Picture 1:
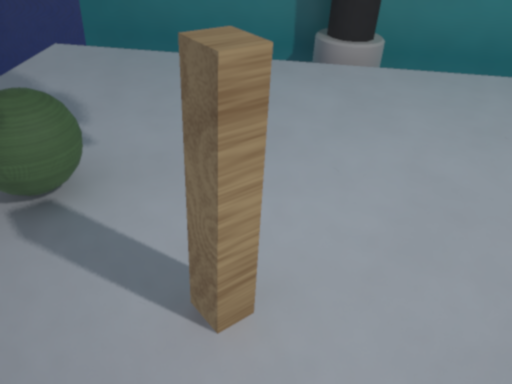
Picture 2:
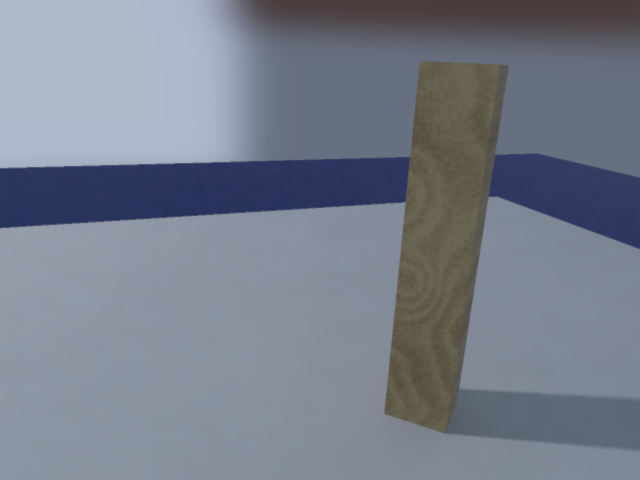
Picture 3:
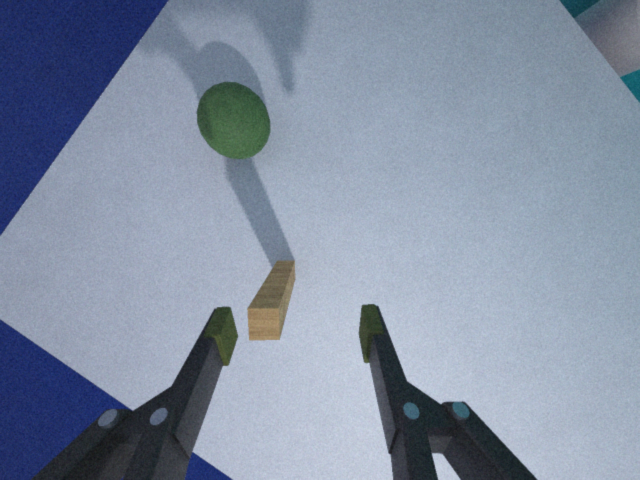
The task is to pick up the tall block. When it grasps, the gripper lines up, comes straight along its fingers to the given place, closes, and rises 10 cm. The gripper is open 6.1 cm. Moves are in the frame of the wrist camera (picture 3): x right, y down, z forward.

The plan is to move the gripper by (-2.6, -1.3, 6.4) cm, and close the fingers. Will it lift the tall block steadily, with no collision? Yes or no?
Yes
